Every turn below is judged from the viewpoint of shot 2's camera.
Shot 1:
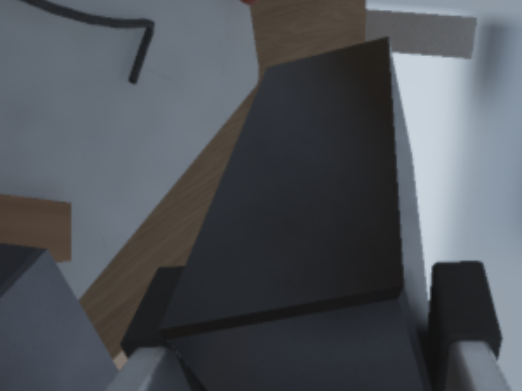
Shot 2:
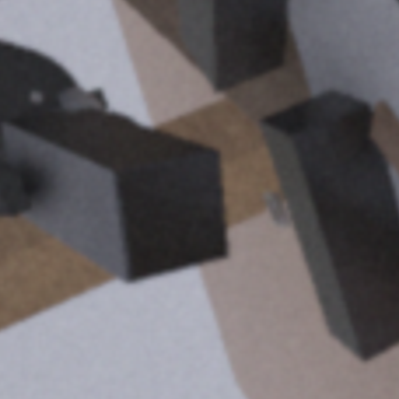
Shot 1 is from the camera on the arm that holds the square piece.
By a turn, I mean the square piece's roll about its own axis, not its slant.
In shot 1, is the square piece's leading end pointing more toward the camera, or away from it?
Away
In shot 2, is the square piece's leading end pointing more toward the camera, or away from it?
Toward
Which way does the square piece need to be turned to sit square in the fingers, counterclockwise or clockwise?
Counterclockwise
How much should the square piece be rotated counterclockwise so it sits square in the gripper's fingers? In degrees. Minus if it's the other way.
12.2
